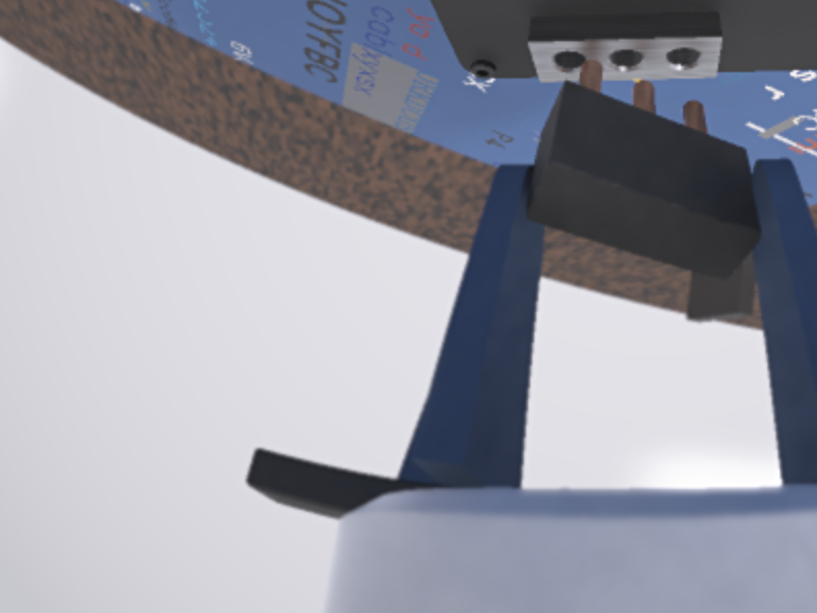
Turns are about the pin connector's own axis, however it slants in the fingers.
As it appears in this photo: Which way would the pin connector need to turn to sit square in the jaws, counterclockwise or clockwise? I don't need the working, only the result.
counterclockwise
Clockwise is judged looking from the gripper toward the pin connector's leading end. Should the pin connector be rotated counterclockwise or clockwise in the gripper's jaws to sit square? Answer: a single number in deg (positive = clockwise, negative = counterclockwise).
-26
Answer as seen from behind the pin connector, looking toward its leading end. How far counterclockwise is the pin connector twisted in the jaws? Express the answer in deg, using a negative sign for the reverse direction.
-26
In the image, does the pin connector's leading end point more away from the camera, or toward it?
away
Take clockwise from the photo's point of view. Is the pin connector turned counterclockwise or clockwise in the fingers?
clockwise
